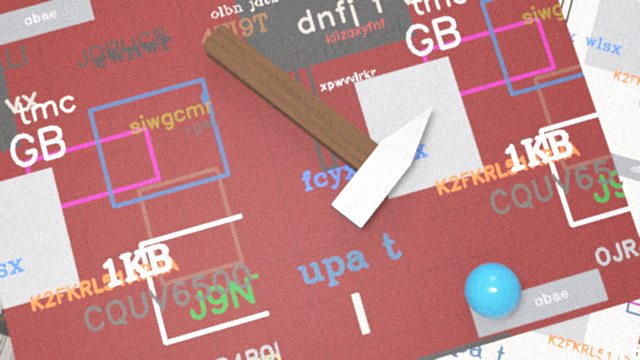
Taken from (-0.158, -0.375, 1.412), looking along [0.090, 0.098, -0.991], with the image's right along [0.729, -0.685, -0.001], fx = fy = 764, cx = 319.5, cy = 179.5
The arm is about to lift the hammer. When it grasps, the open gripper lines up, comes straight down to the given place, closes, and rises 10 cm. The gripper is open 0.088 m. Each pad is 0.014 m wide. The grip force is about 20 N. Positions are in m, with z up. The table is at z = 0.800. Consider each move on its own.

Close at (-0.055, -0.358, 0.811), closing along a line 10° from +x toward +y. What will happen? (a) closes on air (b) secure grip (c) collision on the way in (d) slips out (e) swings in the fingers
c

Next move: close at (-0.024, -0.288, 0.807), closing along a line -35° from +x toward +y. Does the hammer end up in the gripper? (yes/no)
no
